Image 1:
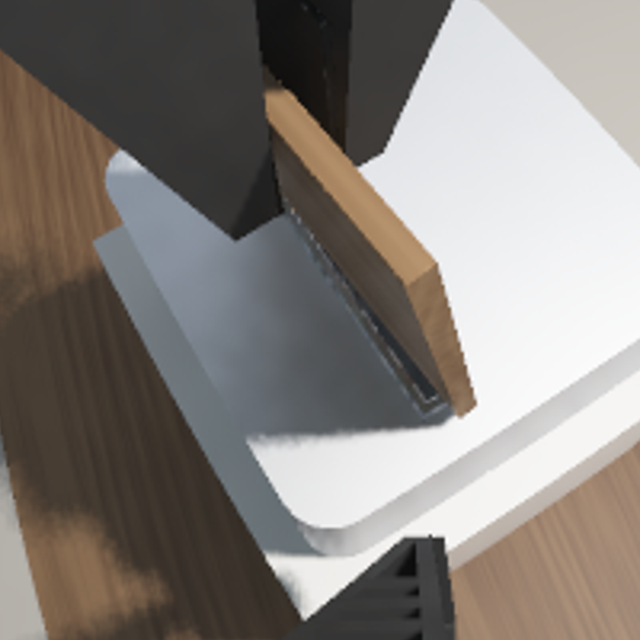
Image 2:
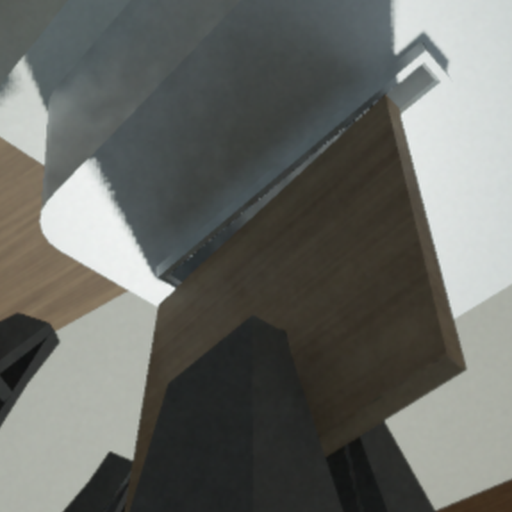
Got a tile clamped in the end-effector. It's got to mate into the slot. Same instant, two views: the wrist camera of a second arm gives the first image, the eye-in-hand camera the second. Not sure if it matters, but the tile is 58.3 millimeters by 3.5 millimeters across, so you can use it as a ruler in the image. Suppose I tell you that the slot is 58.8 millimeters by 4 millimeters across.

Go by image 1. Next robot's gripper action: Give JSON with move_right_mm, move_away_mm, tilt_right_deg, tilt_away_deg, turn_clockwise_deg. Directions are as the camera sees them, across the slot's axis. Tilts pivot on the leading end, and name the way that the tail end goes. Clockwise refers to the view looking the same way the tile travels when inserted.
{"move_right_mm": -2.9, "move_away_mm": 5.4, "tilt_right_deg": 10, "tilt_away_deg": 5, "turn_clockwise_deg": 3}
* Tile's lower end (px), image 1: (359, 276)
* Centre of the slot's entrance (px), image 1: (340, 254)
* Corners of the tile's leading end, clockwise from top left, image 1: (259, 167), (274, 155), (477, 406), (460, 420)
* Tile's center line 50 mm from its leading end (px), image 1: (273, 120)
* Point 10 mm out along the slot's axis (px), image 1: (337, 224)
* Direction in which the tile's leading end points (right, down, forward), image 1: [0.15, 0.29, 0.94]
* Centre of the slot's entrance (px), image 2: (288, 189)
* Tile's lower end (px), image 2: (265, 216)
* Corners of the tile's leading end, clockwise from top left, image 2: (158, 303), (384, 93), (399, 108), (171, 312)
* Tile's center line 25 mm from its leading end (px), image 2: (264, 304)
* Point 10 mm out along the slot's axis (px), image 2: (297, 227)
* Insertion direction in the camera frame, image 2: [-0.09, -0.80, 0.60]
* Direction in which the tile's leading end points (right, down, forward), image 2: [0.06, -0.71, 0.70]
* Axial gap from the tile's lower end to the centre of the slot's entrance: 1.6 mm
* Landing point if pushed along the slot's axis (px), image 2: (263, 210)
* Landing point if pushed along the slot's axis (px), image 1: (359, 281)
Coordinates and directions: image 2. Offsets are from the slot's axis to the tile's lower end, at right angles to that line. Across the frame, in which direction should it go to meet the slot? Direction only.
right
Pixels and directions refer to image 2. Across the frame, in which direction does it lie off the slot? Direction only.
left
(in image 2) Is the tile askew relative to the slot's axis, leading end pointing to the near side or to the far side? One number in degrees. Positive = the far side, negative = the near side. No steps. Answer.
+9
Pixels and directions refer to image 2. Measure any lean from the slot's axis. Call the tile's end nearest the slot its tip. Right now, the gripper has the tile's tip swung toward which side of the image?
Right
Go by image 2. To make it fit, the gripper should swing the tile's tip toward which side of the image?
Left
